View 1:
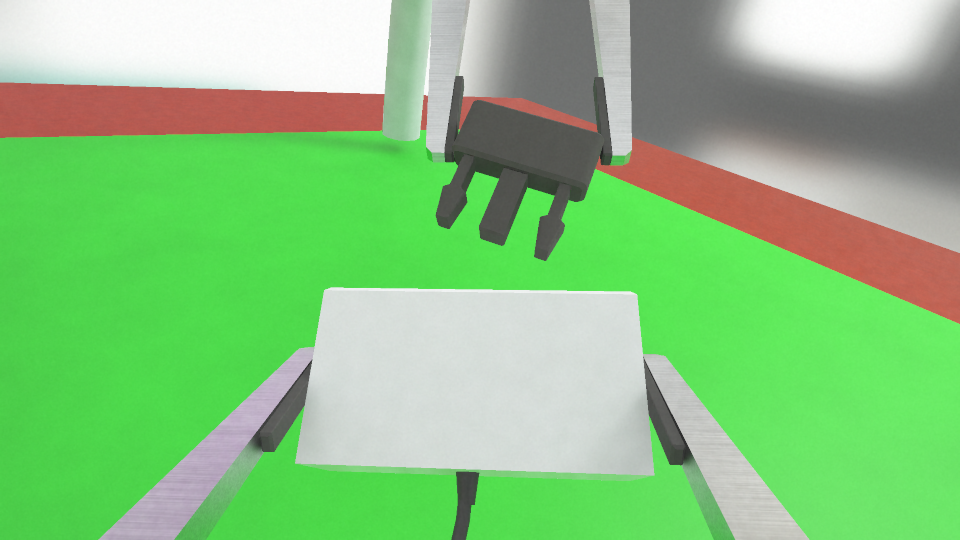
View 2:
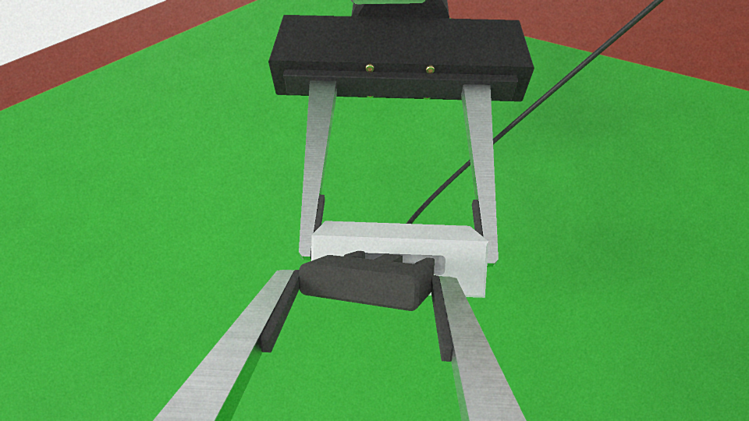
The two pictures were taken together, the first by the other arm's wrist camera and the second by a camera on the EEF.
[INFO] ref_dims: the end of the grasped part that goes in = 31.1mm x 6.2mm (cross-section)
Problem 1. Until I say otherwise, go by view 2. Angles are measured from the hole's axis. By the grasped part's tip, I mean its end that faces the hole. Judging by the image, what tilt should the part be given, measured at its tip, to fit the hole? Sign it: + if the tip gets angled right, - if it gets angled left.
-19°
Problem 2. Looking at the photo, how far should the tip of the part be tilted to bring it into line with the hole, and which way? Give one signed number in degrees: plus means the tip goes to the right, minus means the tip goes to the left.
-19°
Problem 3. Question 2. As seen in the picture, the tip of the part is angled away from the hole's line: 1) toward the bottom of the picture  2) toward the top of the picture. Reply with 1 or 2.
1
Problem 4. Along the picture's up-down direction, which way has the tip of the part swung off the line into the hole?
Downward
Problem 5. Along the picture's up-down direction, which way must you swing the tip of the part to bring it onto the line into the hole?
Upward
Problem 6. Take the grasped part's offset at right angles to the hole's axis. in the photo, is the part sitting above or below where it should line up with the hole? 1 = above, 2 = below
1
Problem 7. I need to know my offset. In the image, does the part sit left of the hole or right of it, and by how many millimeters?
Left of it, 3 mm
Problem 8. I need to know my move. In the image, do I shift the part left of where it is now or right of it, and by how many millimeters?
Right of it, 3 mm
